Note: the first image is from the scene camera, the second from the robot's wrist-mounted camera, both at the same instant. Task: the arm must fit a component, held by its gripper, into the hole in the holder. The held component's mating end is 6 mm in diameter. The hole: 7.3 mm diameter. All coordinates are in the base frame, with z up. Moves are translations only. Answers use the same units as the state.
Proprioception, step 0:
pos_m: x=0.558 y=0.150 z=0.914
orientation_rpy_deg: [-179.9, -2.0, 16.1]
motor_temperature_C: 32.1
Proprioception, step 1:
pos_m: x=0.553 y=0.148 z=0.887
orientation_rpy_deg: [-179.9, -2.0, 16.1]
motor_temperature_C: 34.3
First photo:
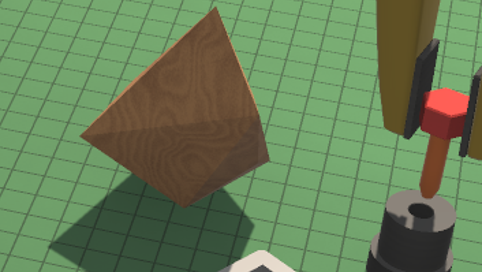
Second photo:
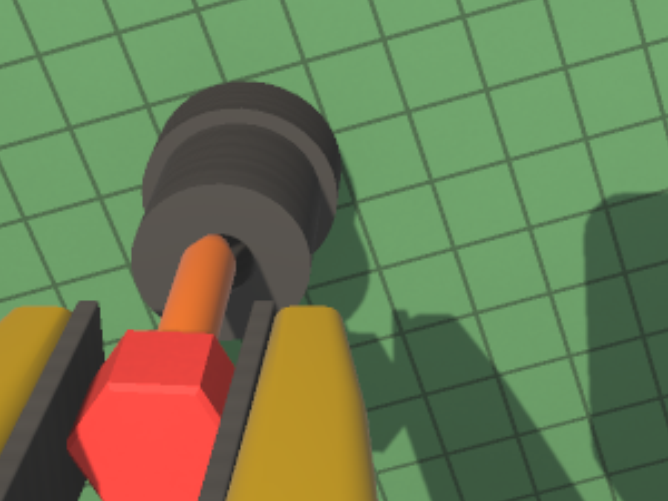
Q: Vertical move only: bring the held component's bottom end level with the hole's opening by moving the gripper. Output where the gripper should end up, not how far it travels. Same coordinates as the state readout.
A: x=0.553 y=0.148 z=0.884

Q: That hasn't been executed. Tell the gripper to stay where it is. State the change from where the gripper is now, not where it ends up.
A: x=0.000 y=0.000 z=0.000

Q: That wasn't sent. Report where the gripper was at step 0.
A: x=0.558 y=0.150 z=0.914
